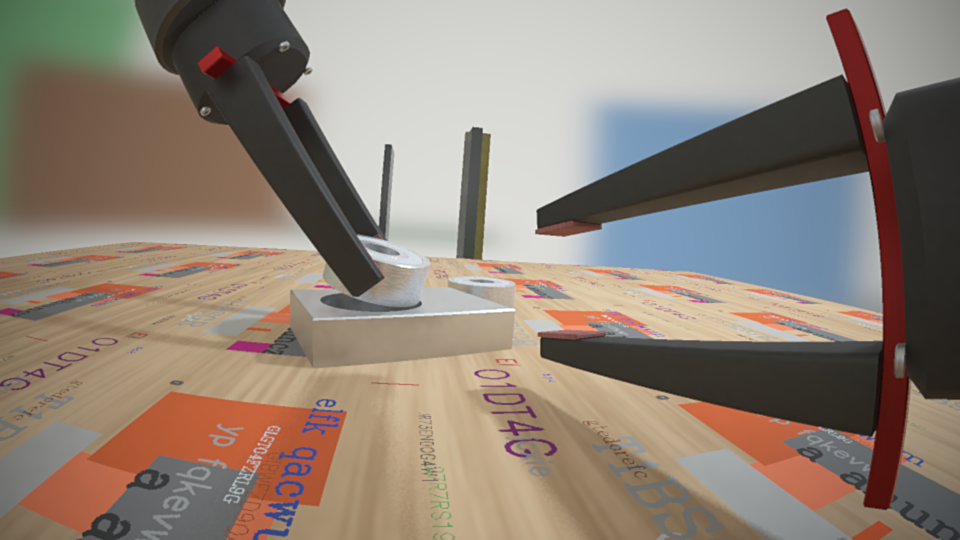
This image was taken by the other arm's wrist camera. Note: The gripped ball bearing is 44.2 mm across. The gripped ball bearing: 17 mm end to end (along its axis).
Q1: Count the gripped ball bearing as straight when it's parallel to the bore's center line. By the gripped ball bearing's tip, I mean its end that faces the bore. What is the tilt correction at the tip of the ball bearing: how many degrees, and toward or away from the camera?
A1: 8° toward the camera
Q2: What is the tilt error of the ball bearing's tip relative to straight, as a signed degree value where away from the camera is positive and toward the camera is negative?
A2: +8°
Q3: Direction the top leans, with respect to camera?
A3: Toward the camera.
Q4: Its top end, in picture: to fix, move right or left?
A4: left
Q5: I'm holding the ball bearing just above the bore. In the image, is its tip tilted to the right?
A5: No
